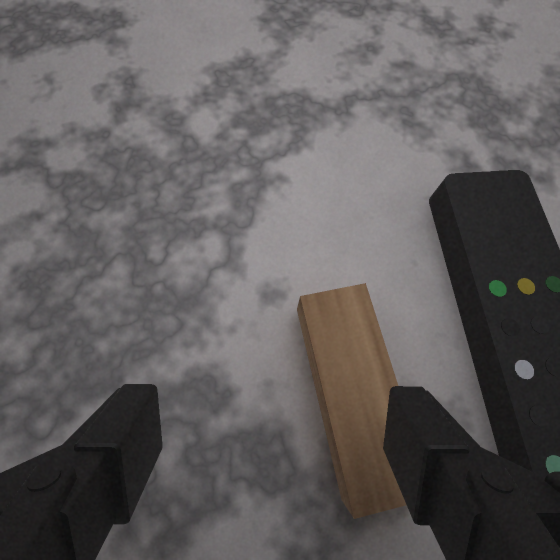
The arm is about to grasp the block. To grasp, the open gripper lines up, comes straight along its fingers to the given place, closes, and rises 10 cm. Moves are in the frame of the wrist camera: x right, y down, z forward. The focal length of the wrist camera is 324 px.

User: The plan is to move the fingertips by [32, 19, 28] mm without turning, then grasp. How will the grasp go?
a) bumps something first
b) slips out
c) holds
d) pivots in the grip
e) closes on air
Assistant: c

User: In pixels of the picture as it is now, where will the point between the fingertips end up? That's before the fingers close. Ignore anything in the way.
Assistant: [365, 438]

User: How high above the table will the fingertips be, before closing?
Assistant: 15 mm
